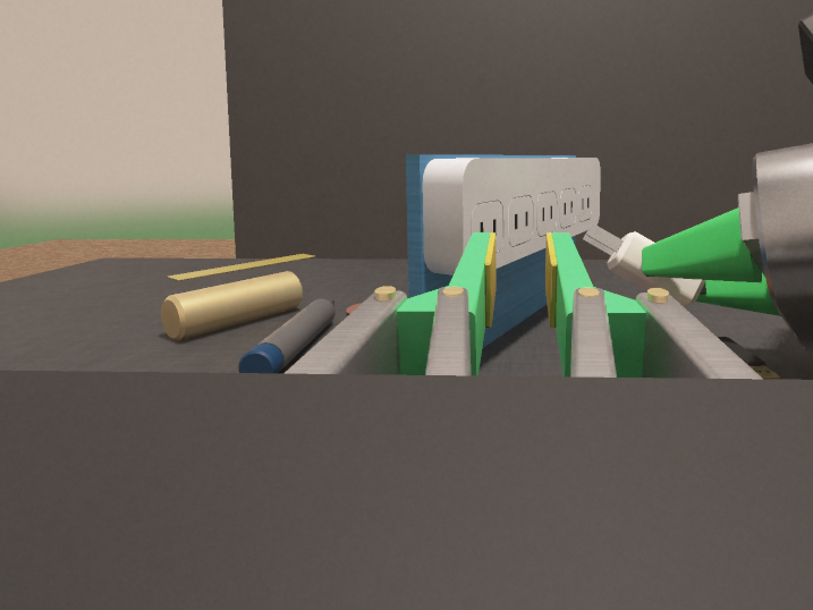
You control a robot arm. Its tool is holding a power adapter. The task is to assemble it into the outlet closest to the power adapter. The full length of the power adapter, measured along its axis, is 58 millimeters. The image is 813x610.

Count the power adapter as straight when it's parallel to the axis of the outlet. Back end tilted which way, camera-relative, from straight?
Away from the camera.

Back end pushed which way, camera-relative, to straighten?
Toward the camera.

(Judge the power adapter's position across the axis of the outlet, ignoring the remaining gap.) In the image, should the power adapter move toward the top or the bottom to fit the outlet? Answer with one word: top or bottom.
top

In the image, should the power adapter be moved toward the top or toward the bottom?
Top

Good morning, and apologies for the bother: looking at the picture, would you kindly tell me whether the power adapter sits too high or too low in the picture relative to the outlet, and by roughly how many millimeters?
Too low, by 3.8 mm

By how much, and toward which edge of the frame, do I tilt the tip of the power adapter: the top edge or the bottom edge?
27° toward the bottom edge

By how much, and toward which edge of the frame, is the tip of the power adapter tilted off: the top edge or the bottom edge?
27° toward the top edge

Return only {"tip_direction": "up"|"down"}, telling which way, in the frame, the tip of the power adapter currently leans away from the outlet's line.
{"tip_direction": "up"}
